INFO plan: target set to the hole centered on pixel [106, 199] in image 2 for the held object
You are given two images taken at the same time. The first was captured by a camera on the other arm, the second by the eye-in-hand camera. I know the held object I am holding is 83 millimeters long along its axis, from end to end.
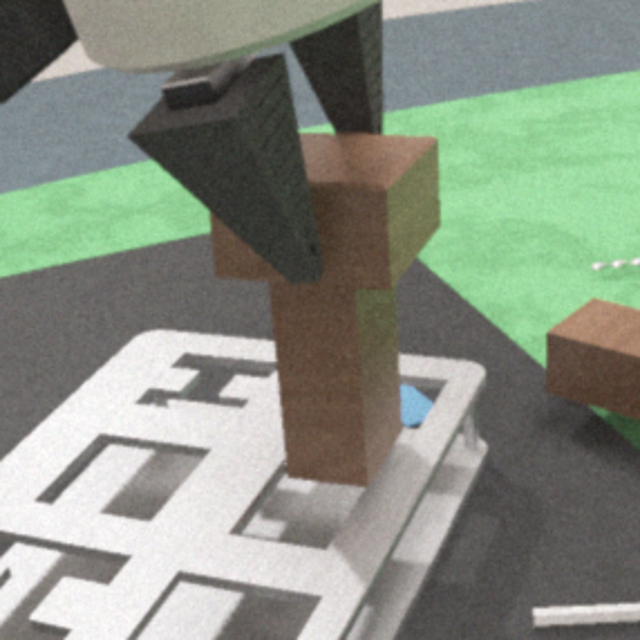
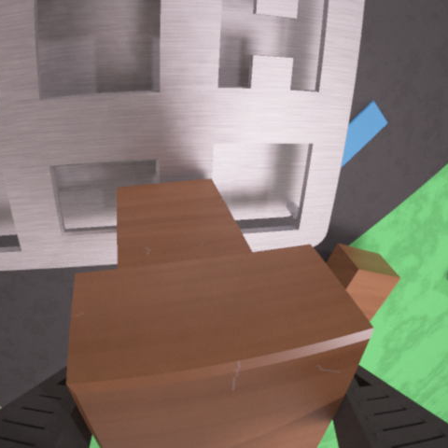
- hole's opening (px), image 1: [304, 502]
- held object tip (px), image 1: [346, 453]
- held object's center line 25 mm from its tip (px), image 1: [340, 370]
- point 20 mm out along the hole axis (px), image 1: [296, 436]
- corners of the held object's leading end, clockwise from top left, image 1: [327, 422], [402, 430], [367, 487], [287, 478]
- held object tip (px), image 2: [166, 212]
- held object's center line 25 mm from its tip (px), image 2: [176, 253]
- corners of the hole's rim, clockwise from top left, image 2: [52, 168], [156, 161], [158, 227], [63, 233]
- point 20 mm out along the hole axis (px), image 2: [103, 229]
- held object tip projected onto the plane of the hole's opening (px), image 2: [165, 207]
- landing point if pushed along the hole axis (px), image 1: [347, 464]
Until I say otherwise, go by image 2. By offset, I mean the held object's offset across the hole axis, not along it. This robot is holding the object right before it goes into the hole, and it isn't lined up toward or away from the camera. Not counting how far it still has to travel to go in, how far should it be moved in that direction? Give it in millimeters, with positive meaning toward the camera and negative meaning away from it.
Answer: +3.8 mm
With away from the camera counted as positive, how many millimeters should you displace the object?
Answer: -3.8 mm
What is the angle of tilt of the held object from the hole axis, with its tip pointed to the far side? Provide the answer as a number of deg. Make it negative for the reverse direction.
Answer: 0
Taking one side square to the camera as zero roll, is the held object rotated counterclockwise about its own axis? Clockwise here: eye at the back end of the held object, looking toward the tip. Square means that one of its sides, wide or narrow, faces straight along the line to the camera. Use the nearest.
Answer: no
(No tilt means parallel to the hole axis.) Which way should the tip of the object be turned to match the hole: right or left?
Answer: Right
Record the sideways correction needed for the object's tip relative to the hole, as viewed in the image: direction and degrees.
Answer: Right, 2°
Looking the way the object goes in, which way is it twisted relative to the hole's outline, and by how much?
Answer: Counterclockwise, 2°
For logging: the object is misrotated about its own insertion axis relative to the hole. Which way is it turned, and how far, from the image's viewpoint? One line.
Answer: counterclockwise 2 degrees
